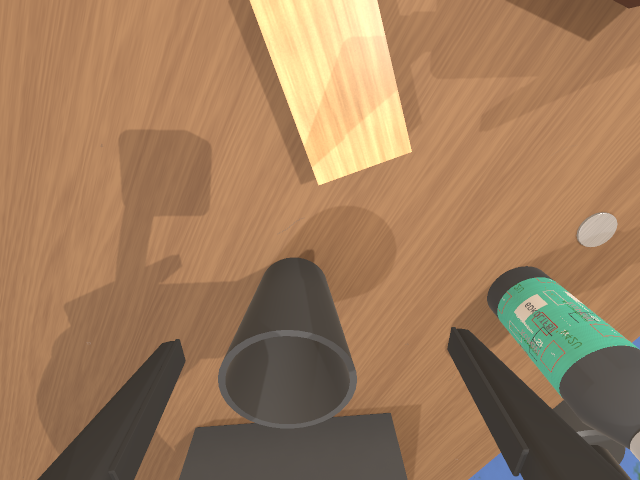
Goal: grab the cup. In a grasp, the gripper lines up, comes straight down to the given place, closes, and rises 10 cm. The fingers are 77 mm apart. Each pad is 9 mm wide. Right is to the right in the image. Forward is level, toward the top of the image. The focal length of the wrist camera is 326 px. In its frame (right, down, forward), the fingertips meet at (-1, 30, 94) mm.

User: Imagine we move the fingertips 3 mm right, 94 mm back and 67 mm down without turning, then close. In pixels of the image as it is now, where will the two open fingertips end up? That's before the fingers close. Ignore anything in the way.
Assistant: (254, 384) and (382, 378)

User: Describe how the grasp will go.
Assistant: It slips out as the fingers close.
